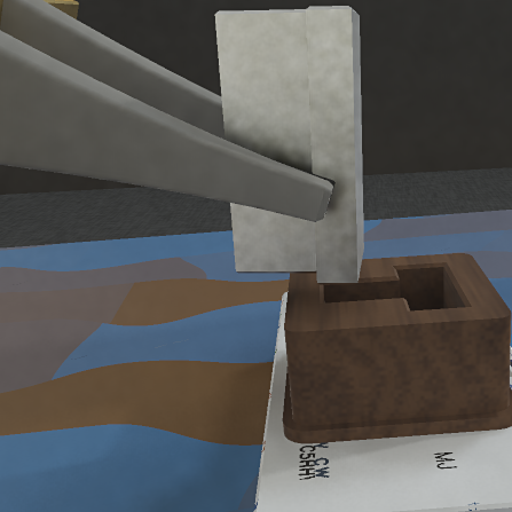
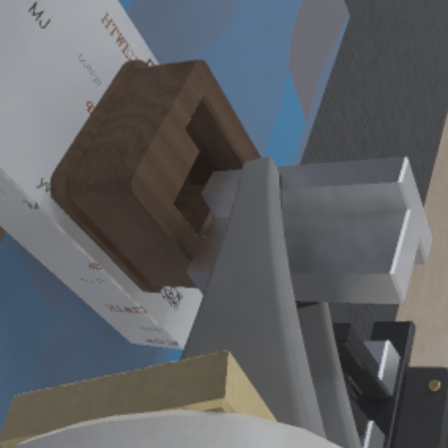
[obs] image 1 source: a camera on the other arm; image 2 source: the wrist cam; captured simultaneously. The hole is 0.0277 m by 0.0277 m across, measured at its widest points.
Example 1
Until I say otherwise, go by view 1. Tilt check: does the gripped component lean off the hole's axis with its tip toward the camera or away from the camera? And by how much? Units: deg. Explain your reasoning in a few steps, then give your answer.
Tip at [300, 267]
30 mm back along its center line: [293, 113]
If it were straight, that would be at [287, 113]
The difference has a component of 0.4 px away from the camera
At about 0.61 px/mm, that's 0.4 / 0.61 = 0.7 mm
Its rear end leans asin(0.7 / 30) = 1° that way, so its tip points toward the camera
So: toward, 1°

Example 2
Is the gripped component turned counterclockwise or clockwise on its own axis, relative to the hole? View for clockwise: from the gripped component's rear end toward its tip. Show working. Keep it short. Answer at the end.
Across its tip, its midline runs from [243, 267] to [358, 266]
Matched to the hole, that would run from [242, 269] to [358, 265]
So it's rolled about 6° clockwise
So: clockwise

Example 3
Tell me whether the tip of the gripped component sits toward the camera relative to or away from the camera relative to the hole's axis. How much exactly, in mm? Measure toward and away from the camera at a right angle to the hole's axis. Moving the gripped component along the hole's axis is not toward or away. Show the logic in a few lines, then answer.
View 1: tip at [300, 267], hole at [389, 287]
View 2: tip at [214, 244], hole at [209, 176]
Let g be the gap along the axis, d the offset away from view 1's camera, and s the offset to the right in view 1
s ≈ -17.9 mm
In view 1 it looks 4.7 mm out along the axis: 0.94 g + 0.33 d + 0.02 s = 4.7
In view 2 it looks 0.4 mm out along the axis: 0.82 g - 0.42 d + 0.39 s = 0.4
Solving: g = 6.9 mm, d = -4.2 mm
So: toward, 4.2 mm

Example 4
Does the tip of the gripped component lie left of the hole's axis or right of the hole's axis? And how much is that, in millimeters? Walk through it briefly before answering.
Tip at [300, 267], hole at [389, 287]
Gap along the axis ≈ 6.9 mm
Pushed straight in, it lands at [303, 299]
Its miss has a component of 86.1 px left
Scale that way ≈ 4.82 px/mm
Offset = 86.1 / 4.82 = 17.9 mm
So: left, 17.9 mm

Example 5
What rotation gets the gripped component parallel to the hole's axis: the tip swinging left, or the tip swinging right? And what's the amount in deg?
right, 2°

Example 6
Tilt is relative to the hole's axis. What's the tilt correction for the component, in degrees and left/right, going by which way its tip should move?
2° right
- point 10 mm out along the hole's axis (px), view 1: [387, 241]
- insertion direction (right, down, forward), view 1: [0.05, 0.93, 0.36]
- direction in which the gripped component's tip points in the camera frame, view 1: [0.02, 0.94, 0.34]
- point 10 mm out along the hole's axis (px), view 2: [243, 175]
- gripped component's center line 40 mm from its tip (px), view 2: [374, 242]
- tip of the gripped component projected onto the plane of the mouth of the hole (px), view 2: [190, 244]
